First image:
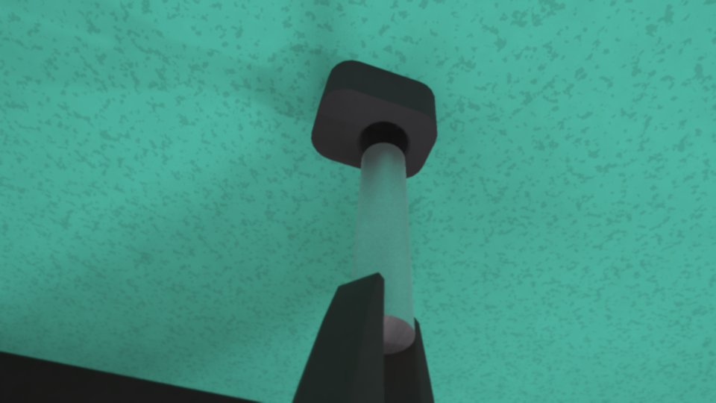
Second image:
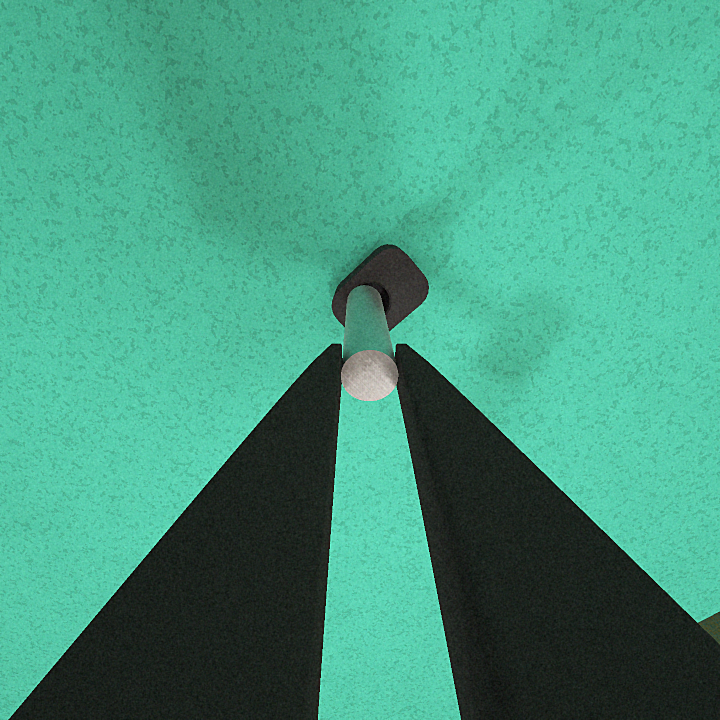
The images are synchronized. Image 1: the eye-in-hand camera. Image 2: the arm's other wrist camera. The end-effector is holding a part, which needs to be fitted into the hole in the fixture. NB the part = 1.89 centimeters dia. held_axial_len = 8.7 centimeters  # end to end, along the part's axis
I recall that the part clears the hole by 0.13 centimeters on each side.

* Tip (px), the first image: (383, 161)
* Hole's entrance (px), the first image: (383, 144)
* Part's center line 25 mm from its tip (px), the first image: (382, 197)
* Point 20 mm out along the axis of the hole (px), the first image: (380, 171)
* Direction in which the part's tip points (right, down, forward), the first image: [0.05, -0.63, 0.78]
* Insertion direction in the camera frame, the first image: [0.10, -0.65, 0.75]
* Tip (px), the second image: (364, 302)
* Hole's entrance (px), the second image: (370, 302)
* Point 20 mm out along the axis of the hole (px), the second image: (371, 310)
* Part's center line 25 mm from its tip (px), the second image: (365, 316)
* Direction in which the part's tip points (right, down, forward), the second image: [0.00, -0.43, 0.90]
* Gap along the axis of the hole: 7.6 mm
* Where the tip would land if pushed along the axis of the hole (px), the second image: (364, 299)
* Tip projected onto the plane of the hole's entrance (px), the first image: (384, 151)
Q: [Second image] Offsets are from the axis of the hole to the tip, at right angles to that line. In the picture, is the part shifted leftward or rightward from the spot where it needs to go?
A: It's shifted leftward.
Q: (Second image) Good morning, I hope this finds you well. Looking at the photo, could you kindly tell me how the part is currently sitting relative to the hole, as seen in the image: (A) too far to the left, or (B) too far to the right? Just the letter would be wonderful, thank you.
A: A
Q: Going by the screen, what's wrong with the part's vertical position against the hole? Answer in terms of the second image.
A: It's high
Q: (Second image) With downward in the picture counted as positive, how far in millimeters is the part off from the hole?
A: -1.5 mm
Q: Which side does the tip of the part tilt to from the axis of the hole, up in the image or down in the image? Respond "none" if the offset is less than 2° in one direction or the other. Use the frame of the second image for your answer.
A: Up
